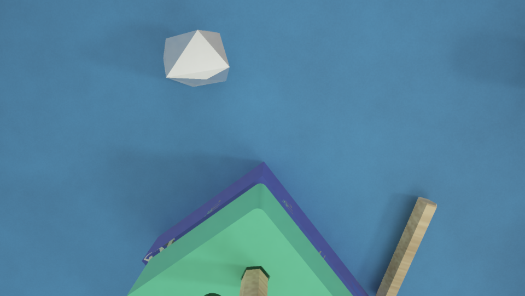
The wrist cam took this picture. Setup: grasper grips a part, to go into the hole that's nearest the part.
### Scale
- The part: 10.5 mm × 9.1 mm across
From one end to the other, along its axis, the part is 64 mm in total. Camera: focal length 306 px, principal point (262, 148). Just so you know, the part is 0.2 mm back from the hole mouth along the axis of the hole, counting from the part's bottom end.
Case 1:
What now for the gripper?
It's lined up and straight, so push it straight in.
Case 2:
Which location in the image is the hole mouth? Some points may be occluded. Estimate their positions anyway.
(255, 277)
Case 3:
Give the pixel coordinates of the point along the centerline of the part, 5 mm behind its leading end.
(253, 287)
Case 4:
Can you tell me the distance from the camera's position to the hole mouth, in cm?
13.2 cm
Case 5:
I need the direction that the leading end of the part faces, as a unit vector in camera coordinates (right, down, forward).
[0.03, -0.25, 0.97]
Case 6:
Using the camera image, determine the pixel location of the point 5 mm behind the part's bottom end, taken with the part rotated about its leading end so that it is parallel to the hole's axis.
(254, 287)
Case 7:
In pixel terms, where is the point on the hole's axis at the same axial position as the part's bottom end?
(255, 277)
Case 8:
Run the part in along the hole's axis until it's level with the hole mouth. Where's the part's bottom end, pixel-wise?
(254, 278)
